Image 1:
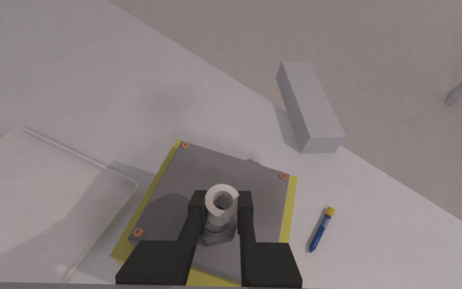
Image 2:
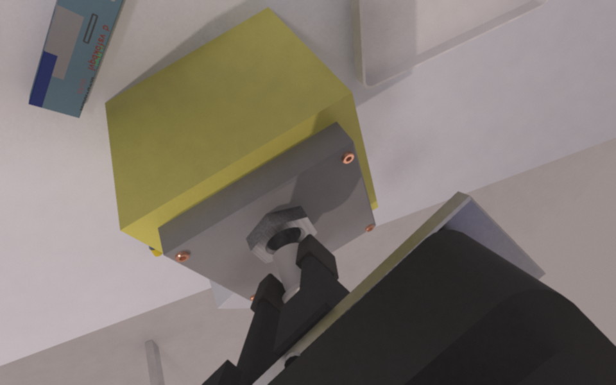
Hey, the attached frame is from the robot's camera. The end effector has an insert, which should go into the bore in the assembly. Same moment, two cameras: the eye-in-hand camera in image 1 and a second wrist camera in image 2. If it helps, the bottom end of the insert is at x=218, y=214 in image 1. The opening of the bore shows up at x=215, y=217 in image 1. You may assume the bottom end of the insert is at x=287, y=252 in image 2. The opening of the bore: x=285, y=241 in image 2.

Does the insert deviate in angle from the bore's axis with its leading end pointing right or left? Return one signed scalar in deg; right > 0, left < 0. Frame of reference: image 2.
2
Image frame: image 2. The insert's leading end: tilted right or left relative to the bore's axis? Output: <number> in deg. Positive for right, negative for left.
2
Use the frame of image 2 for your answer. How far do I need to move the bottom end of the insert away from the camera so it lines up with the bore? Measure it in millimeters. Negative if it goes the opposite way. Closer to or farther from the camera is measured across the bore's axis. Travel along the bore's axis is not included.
-1
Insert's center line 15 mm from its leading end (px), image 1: x=221, y=205
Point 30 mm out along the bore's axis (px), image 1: x=218, y=198
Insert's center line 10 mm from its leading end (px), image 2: x=295, y=269
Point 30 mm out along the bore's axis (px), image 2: x=311, y=292
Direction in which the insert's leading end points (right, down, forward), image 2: [-0.40, -0.71, 0.57]
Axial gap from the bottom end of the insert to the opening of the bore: 6 mm
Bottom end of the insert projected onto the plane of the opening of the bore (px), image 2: x=283, y=243
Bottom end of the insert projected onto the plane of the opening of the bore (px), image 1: x=218, y=217
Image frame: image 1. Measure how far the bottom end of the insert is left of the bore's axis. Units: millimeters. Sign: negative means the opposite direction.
-2
